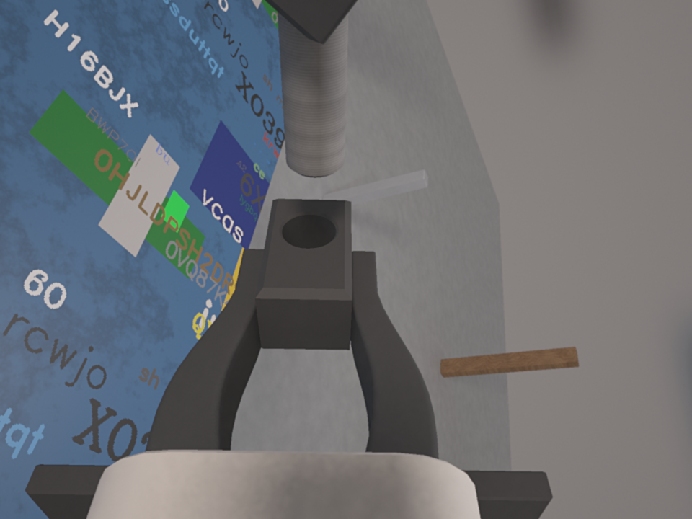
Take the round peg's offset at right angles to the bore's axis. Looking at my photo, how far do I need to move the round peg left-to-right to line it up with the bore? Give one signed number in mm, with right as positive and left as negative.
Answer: -2.1 mm

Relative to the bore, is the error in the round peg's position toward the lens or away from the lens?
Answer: Toward the lens
